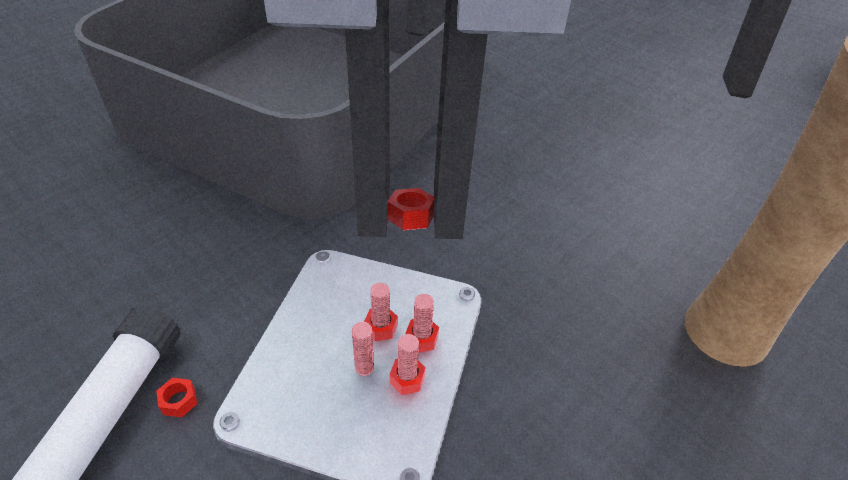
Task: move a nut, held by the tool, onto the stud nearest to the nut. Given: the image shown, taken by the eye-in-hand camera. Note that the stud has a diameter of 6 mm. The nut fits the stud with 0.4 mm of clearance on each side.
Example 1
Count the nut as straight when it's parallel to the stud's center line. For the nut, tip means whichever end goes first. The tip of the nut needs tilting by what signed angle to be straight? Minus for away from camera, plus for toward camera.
-12°
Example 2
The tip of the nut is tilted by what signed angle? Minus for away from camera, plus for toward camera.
+12°
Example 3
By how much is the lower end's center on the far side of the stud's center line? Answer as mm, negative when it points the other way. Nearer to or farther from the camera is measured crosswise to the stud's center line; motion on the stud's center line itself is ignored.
4.0
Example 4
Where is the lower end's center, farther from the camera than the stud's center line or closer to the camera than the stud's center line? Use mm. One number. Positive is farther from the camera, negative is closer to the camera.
4.0
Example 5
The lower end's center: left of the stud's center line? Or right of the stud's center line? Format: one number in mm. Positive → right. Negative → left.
-0.4
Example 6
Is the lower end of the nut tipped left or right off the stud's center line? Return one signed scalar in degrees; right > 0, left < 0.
0
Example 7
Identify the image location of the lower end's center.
(411, 218)
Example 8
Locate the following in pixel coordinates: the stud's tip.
(408, 342)
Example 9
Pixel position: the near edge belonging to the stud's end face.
(408, 351)
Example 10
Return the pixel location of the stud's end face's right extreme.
(419, 342)
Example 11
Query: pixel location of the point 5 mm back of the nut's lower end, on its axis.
(411, 199)
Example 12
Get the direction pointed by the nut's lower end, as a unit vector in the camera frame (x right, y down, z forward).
[-0.04, 0.83, 0.56]
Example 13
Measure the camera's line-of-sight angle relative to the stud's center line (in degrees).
34
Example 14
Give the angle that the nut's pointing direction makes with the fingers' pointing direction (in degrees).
12
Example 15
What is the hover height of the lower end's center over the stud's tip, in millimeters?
44.0
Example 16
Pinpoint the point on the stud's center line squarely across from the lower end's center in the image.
(412, 230)
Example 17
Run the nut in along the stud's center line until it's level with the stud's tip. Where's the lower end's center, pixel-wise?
(407, 330)
